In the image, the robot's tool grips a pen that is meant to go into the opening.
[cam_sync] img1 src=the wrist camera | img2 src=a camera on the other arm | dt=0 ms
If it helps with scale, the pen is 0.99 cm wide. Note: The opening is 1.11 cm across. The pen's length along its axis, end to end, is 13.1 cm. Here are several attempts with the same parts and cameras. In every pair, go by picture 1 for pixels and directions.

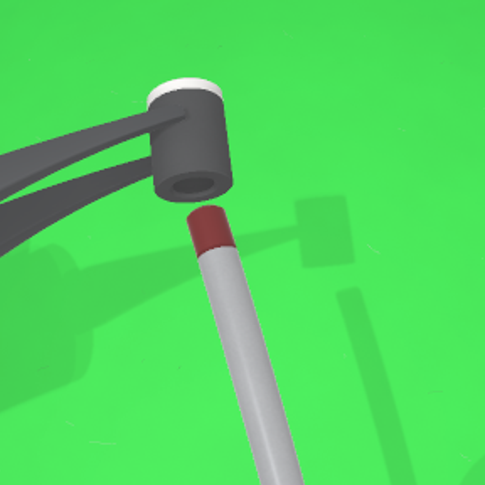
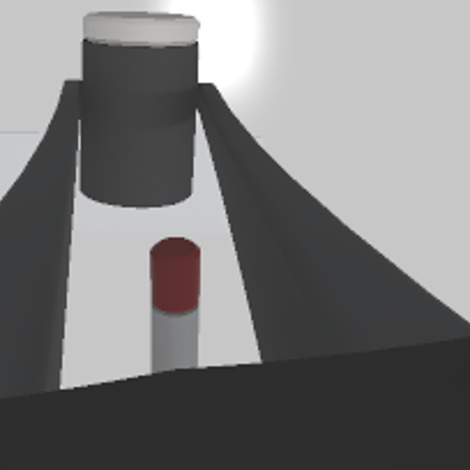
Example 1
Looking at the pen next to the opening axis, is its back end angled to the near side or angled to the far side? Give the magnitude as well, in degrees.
5 degrees to the near side
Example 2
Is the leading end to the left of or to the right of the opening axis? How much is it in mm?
2.0 mm right
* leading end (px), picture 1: (204, 212)

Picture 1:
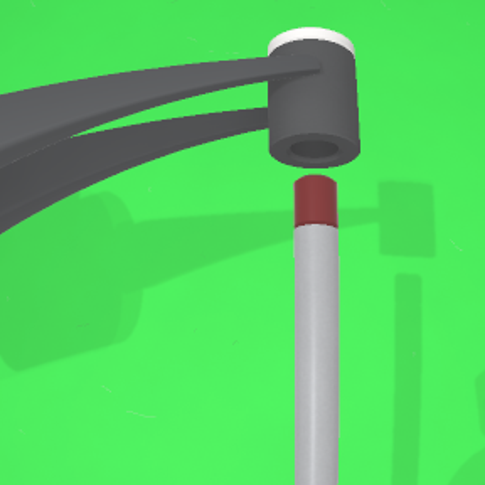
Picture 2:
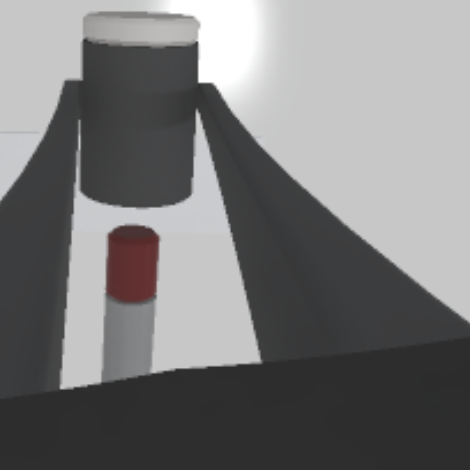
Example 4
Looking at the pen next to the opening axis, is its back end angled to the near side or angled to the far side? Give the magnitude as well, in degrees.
0 degrees
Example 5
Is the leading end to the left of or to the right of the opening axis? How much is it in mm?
0.0 mm
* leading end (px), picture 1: (315, 180)

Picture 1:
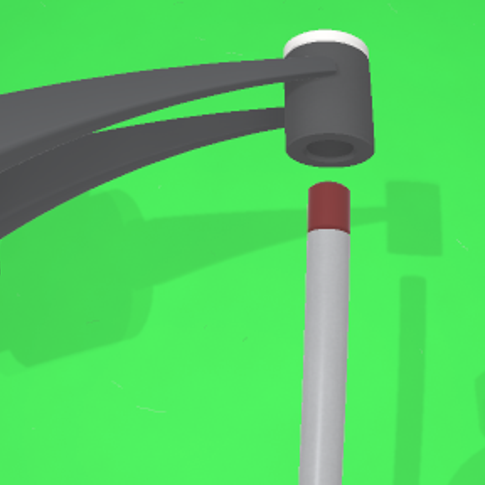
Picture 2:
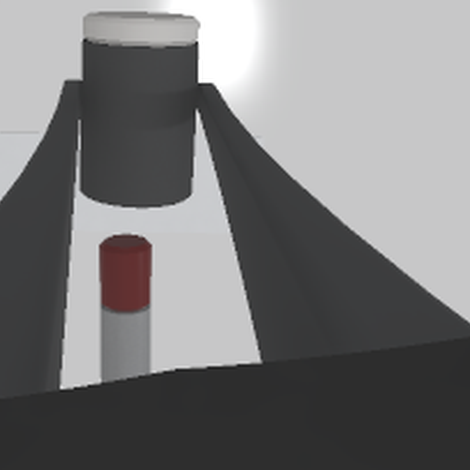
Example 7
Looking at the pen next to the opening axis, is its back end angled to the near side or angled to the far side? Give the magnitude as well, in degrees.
3 degrees to the near side
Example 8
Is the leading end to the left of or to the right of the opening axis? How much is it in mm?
0.5 mm left
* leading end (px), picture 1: (329, 188)

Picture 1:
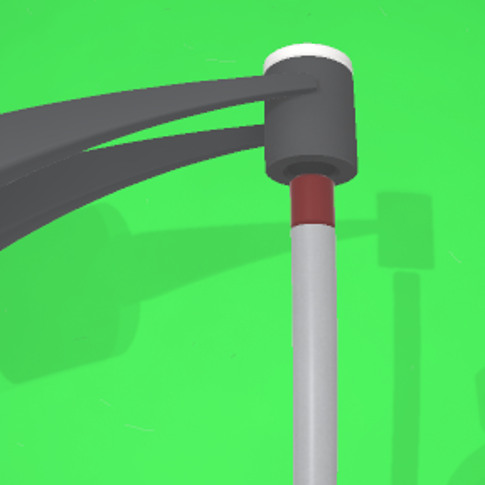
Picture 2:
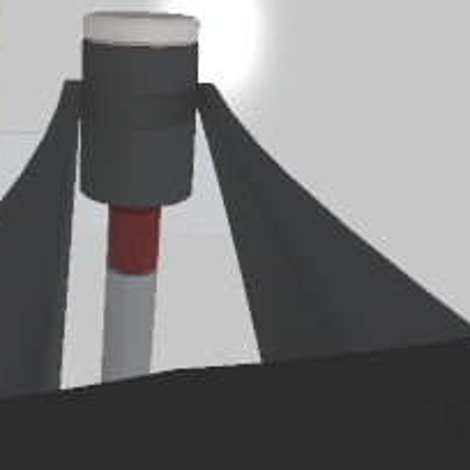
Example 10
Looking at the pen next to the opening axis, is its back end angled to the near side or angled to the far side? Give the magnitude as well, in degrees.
0 degrees
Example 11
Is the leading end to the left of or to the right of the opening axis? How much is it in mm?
0.0 mm
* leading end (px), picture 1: (311, 179)
